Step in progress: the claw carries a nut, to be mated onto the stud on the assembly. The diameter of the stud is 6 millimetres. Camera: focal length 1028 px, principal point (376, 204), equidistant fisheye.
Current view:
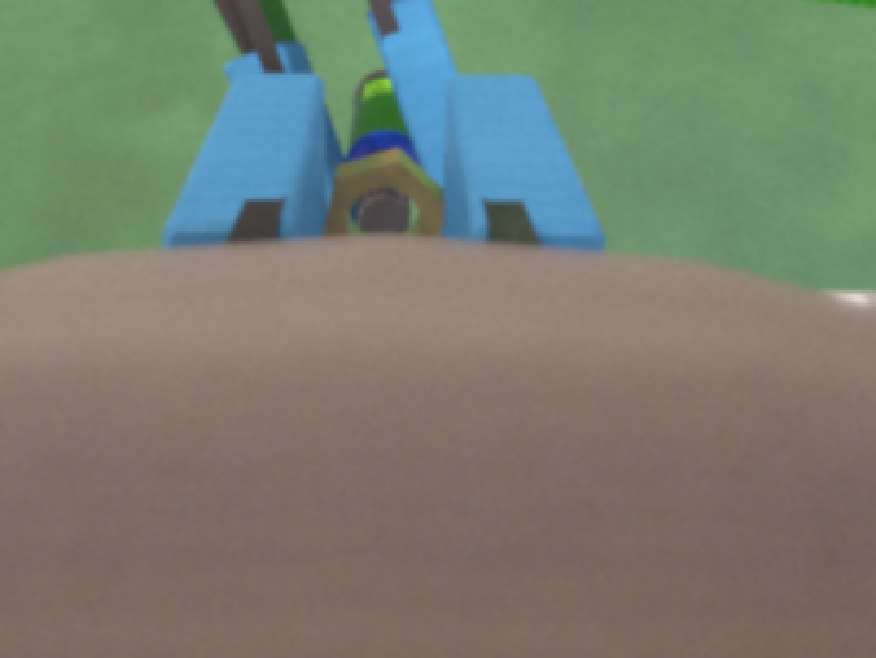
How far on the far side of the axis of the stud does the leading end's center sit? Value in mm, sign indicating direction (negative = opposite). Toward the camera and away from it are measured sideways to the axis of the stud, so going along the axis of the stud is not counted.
-8
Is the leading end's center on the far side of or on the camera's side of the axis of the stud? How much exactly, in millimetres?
camera's side, 8 mm
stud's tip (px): (384, 221)
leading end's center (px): (383, 205)
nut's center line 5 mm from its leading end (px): (383, 223)
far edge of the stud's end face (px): (384, 246)
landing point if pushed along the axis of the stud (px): (384, 150)
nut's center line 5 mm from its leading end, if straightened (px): (383, 223)
